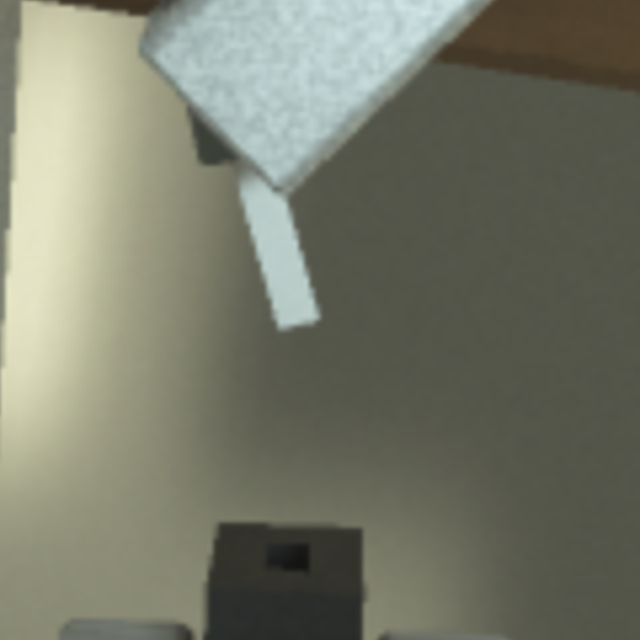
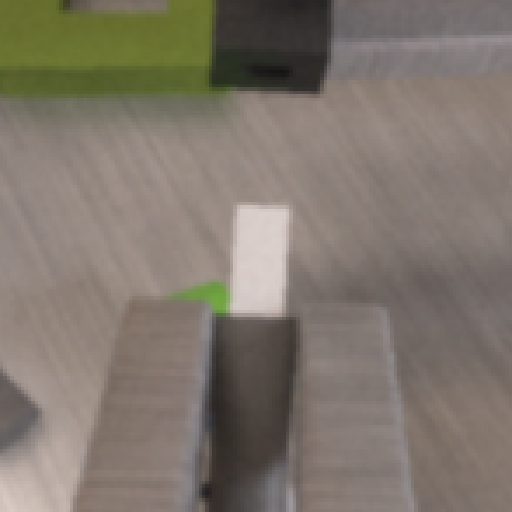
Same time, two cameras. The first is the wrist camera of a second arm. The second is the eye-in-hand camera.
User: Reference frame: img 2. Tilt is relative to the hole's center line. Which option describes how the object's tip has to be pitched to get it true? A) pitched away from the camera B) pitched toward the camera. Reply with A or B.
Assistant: A
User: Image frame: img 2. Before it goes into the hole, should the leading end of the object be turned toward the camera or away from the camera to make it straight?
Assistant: away
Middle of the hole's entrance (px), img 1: (287, 556)
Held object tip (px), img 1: (297, 317)
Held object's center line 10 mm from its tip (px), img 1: (268, 214)
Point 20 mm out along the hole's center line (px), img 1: (294, 352)
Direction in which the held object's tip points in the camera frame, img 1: [0.26, 0.94, 0.21]
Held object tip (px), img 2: (263, 207)
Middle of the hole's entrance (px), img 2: (268, 71)
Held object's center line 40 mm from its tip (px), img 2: (247, 479)
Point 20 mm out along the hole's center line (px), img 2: (263, 187)
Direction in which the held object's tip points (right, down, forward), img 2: [0.05, -0.99, 0.15]
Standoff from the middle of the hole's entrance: 23.3 mm
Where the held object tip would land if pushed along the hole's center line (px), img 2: (268, 71)
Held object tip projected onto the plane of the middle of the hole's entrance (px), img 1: (288, 556)
